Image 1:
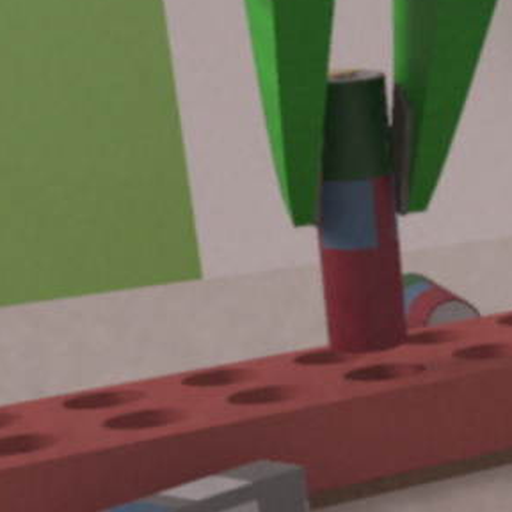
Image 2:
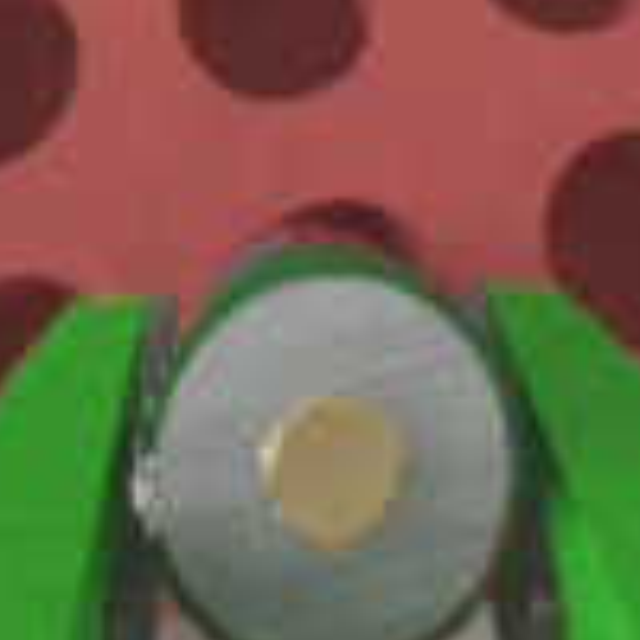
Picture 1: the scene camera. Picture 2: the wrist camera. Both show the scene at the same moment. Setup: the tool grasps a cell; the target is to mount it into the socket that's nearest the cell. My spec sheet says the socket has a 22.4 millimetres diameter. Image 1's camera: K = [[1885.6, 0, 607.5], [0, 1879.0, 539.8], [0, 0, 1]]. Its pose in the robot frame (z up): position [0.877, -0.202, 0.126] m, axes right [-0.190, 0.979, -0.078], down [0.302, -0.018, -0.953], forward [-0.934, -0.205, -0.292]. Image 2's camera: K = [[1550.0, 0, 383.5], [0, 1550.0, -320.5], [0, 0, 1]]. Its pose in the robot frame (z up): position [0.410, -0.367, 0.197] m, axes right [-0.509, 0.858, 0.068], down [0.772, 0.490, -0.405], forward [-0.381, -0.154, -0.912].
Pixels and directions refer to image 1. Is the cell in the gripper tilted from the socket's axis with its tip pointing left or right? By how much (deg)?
left, 1°
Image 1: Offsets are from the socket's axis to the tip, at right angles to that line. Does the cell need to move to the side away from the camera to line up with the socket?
Yes
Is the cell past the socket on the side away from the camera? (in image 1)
No
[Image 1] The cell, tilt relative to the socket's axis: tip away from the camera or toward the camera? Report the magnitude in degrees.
away, 6°
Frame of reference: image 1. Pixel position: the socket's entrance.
[384, 372]
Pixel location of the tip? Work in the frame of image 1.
[368, 342]
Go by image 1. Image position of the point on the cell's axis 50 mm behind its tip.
[350, 154]
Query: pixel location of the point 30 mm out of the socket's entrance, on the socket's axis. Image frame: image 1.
[371, 261]
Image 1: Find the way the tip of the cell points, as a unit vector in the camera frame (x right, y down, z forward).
[0.04, 0.92, 0.39]
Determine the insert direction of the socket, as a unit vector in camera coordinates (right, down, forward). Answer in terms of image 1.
[0.08, 0.95, 0.29]
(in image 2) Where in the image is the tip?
[306, 335]
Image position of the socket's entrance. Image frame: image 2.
[342, 313]
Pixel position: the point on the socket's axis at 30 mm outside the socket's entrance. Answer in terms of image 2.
[357, 302]
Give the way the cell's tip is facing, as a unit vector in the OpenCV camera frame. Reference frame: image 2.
[-0.07, 0.30, 0.95]
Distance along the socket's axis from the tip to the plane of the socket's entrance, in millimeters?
9.0 mm
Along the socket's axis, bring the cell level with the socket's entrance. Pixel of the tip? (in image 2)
[304, 337]
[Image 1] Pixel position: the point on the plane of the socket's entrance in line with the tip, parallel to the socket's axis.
[372, 375]
